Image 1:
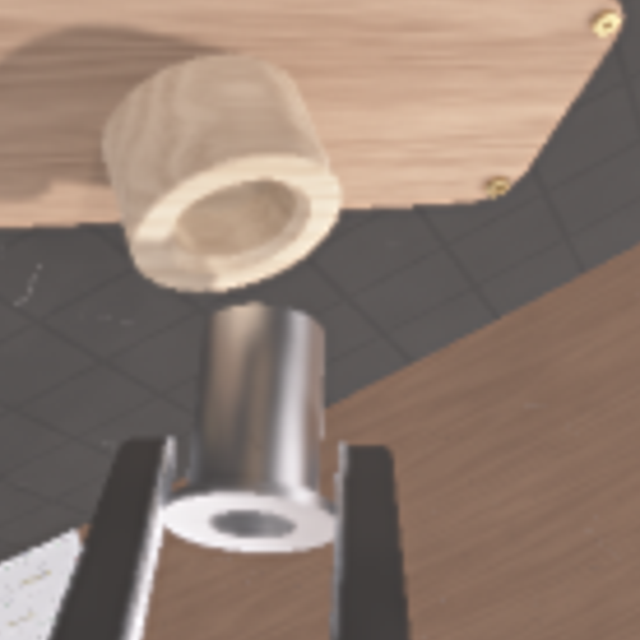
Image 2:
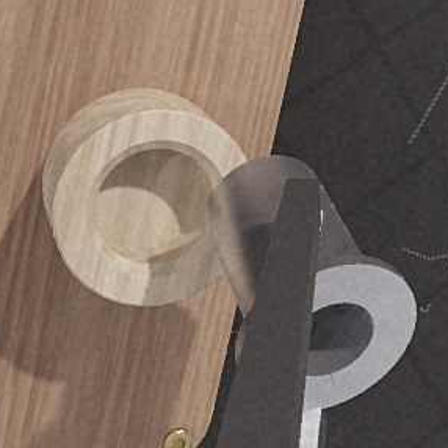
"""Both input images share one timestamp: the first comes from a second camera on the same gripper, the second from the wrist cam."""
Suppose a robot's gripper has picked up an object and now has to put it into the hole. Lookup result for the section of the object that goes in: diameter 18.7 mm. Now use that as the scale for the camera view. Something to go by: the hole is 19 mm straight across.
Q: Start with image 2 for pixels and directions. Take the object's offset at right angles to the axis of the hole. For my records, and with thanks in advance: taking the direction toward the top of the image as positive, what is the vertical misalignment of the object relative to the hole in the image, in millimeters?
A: +2 mm

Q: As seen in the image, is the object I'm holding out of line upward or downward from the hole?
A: upward

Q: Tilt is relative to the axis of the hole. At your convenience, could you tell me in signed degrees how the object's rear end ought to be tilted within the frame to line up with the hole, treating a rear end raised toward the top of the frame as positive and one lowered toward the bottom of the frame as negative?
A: +21°

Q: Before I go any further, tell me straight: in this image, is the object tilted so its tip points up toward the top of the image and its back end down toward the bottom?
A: Yes

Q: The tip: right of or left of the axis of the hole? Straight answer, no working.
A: Right

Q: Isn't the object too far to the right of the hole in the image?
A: Yes

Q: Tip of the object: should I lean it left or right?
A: Right.
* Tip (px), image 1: [263, 335]
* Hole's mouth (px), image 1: [238, 229]
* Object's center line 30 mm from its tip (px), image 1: [251, 521]
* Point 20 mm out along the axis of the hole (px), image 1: [280, 343]
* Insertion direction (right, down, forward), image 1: [-0.34, -0.76, 0.55]
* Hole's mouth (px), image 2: [157, 209]
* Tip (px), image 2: [263, 205]
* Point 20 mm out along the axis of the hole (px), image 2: [182, 246]
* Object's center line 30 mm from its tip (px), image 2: [328, 336]
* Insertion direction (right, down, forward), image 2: [-0.38, -0.11, 0.92]
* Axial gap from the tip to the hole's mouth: 10 mm
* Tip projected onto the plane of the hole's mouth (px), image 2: [247, 189]
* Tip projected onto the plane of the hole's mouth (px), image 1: [244, 281]
